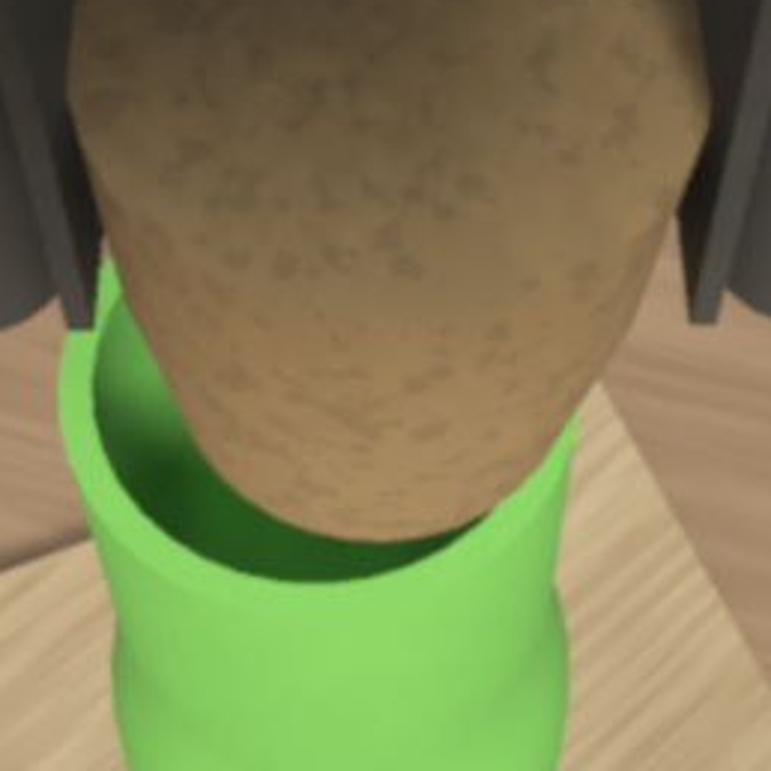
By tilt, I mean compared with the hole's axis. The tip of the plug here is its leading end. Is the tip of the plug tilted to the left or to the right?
The tip is tilted to the left.
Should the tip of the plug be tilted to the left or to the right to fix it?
The tip should be tilted to the right.
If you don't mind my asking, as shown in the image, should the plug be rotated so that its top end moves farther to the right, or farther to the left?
Its top end should move 2.1° farther to the left.
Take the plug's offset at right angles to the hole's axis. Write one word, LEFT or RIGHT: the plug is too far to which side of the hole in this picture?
RIGHT
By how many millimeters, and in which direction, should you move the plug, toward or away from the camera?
3.7 mm away from the camera
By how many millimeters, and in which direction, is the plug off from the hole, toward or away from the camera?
3.7 mm toward the camera
